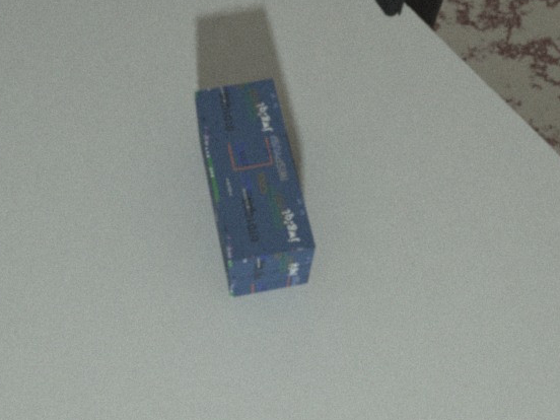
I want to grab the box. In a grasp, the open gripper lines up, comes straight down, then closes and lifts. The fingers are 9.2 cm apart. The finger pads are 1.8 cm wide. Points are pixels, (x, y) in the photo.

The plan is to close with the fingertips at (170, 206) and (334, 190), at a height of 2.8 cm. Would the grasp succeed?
Yes
